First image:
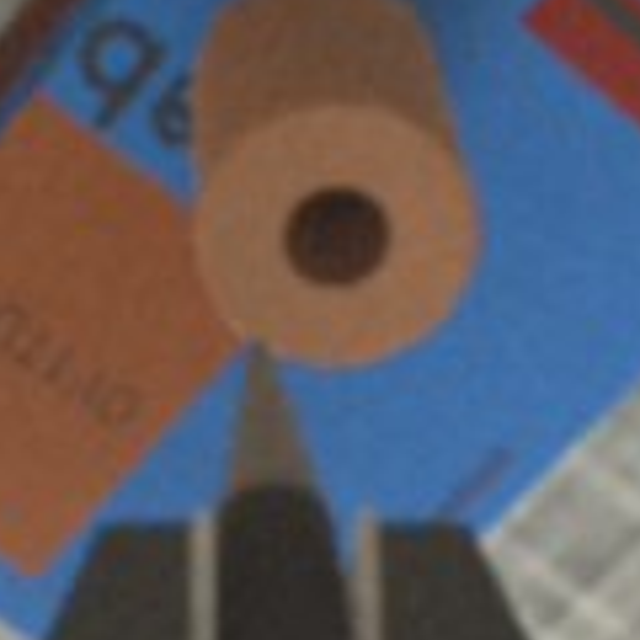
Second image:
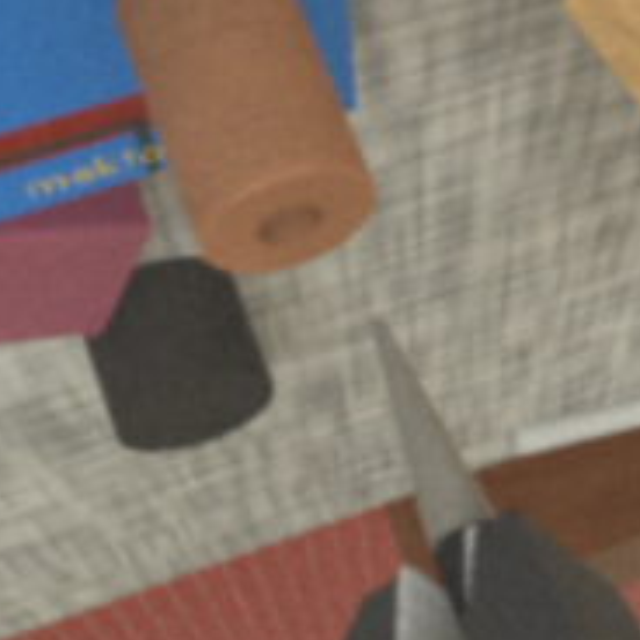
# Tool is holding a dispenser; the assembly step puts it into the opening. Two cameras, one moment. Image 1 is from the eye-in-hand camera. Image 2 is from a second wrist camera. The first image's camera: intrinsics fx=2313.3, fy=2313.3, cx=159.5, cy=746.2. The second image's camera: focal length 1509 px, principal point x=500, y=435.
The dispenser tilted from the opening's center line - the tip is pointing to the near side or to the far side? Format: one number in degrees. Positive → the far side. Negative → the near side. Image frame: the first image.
0

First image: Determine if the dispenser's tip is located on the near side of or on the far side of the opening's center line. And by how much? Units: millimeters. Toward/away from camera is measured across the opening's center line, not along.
0 mm
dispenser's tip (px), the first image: x=257, y=349
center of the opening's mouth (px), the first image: x=337, y=238
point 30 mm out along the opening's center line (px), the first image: x=370, y=448
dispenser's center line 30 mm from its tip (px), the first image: x=277, y=603
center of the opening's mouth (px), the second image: x=291, y=225
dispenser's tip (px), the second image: x=376, y=319
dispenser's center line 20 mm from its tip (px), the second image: x=452, y=504
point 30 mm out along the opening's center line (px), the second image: x=394, y=486
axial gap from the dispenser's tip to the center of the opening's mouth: 15 mm
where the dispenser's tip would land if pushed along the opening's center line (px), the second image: x=324, y=191
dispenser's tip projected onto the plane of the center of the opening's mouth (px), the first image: x=249, y=252

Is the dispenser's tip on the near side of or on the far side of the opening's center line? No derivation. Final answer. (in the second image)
near side

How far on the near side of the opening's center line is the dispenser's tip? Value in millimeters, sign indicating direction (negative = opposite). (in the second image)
4
